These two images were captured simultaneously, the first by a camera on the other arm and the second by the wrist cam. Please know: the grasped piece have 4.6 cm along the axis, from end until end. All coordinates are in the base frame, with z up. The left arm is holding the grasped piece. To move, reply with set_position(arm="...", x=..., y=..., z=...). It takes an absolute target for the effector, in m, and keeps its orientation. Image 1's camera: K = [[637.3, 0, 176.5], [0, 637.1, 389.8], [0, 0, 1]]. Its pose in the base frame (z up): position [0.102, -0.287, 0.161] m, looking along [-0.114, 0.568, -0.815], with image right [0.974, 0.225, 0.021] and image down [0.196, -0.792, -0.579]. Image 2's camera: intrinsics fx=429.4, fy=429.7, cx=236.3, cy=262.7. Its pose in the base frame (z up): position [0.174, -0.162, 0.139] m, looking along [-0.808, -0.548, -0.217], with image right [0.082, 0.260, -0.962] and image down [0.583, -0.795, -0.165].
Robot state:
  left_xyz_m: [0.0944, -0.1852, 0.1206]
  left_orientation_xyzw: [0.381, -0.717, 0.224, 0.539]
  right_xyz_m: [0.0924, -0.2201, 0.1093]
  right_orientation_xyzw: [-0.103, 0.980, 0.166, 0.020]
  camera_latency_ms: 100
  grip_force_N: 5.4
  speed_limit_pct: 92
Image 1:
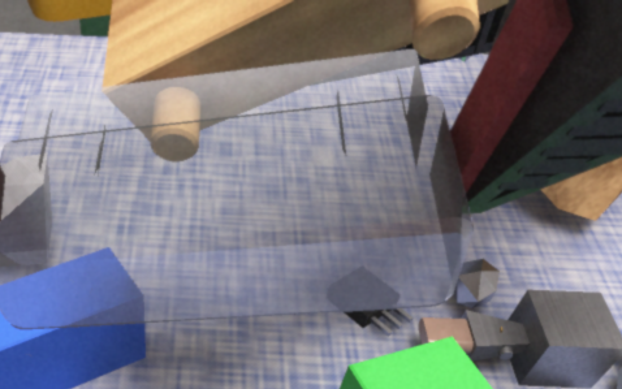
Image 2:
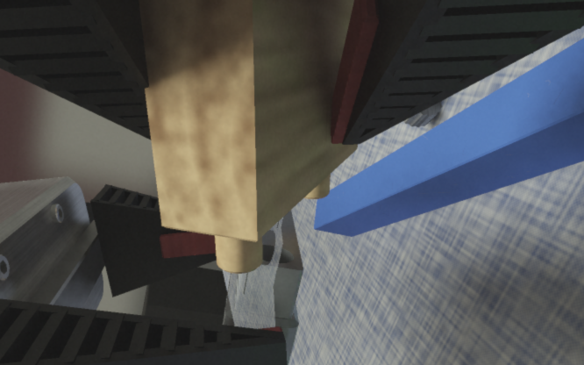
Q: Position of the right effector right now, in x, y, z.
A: [0.0924, -0.2201, 0.1093]
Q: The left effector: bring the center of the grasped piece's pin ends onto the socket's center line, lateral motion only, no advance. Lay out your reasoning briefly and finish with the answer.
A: Now at [0.0944, -0.1852, 0.1206]
Move by [-0.0104, -0.0019, -0.0001]
x: 0.0944 - 0.0104 = 0.0840
y: -0.1852 - 0.0019 = -0.1871
z: 0.1206 - 0.0001 = 0.1205
Final answer: set_position(arm="left", x=0.0840, y=-0.1871, z=0.1205)
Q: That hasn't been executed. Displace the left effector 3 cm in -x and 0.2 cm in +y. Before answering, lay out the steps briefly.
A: Now at [0.0944, -0.1852, 0.1206]
Move by [-0.0300, 0.0020, 0.0000]
x: 0.0944 - 0.0300 = 0.0644
y: -0.1852 + 0.0020 = -0.1832
z: 0.1206 + 0.0000 = 0.1206
Final answer: set_position(arm="left", x=0.0644, y=-0.1832, z=0.1206)
